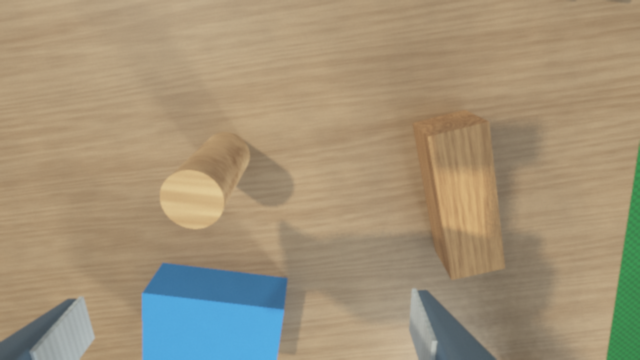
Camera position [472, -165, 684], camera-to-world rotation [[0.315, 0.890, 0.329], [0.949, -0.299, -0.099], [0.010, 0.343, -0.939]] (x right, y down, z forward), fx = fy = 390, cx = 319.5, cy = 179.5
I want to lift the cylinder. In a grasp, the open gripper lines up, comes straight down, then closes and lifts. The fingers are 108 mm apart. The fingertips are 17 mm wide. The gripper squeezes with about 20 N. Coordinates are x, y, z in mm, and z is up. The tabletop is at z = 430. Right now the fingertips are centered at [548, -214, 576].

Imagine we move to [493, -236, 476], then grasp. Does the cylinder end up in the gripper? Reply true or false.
false

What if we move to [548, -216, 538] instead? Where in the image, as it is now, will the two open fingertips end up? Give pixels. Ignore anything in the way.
[132, 259] and [385, 253]

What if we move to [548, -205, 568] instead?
[123, 296] and [428, 289]
